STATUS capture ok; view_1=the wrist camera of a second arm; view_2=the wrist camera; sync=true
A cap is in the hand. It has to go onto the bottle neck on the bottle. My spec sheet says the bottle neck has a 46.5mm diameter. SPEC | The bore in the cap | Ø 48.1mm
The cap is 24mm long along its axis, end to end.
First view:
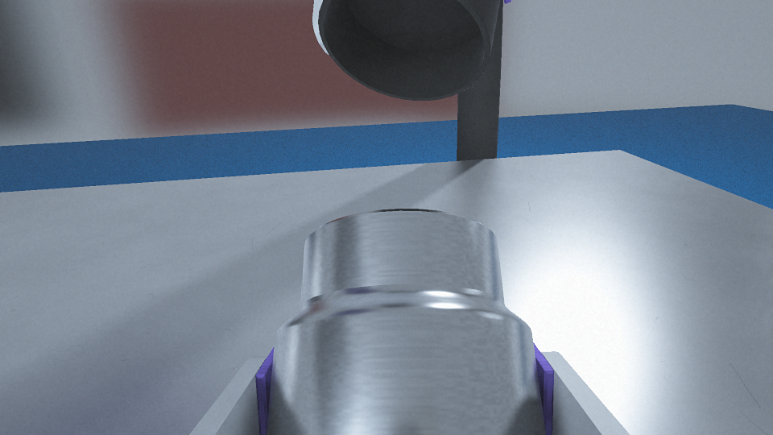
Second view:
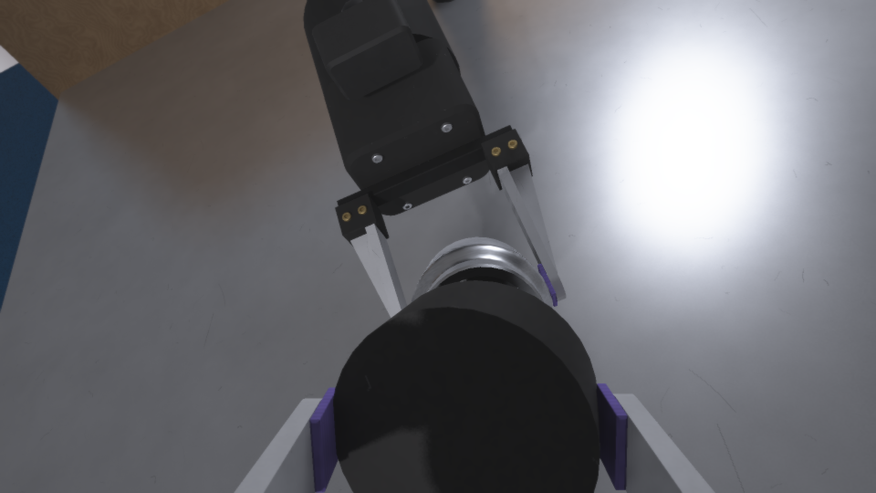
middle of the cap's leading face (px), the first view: [402, 46]
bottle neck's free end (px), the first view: [400, 246]
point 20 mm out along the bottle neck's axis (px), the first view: [398, 175]
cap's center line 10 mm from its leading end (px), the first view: [409, 21]
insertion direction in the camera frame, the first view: [0.01, 0.91, -0.40]
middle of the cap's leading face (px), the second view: [481, 389]
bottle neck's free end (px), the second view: [483, 330]
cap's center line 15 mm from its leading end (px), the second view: [466, 419]
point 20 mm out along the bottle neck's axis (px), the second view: [485, 346]
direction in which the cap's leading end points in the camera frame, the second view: [0.27, -0.14, 0.95]
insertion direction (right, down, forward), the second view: [0.05, -0.08, 1.00]
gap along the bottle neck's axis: 61.9 mm
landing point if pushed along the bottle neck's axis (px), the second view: [475, 326]
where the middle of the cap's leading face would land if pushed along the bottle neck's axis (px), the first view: [408, 243]

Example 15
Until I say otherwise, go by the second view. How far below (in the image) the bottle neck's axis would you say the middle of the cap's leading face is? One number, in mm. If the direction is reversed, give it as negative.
-1.4

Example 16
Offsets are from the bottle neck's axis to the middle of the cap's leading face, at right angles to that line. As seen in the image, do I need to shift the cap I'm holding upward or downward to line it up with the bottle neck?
downward

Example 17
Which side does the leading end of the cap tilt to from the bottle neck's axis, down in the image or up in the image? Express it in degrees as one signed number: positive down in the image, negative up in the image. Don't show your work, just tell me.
-4

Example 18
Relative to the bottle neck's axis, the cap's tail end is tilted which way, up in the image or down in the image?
down

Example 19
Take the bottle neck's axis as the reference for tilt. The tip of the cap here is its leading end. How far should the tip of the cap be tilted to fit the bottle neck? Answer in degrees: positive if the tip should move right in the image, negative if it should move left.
-13°

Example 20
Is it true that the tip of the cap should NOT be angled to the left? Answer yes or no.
no

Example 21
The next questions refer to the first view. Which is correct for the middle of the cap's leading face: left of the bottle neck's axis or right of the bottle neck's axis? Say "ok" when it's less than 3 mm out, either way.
ok

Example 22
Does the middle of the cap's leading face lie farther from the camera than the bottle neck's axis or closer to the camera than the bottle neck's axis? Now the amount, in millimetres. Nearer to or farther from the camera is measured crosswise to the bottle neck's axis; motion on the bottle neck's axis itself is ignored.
2.3 mm closer

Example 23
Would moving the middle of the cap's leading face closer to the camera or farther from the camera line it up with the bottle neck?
farther
